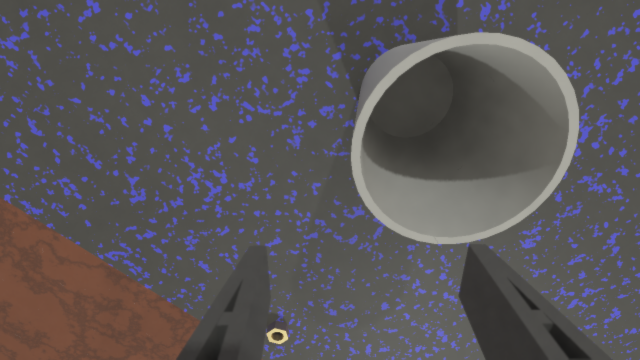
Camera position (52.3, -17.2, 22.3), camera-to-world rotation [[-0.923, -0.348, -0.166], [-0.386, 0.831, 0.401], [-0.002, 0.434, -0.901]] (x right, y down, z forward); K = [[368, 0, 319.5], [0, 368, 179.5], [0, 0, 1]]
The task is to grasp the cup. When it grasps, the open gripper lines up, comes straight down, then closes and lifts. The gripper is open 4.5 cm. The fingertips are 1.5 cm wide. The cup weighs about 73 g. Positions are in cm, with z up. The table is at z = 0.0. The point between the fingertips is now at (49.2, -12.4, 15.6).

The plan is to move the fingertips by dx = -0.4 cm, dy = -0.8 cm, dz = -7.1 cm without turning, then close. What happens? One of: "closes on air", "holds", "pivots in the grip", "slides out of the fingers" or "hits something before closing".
holds

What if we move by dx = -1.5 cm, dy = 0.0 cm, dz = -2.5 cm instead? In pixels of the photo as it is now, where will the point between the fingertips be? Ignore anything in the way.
(403, 232)

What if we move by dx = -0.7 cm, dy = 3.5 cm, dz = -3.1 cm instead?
(330, 293)

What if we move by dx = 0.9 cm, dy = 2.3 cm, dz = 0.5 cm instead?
(291, 342)

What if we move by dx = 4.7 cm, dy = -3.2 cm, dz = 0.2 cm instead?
(197, 54)

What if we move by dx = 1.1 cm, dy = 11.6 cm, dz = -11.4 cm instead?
(251, 280)

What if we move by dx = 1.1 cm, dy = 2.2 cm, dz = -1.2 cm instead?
(291, 287)

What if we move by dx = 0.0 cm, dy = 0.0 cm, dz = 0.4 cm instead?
(367, 283)
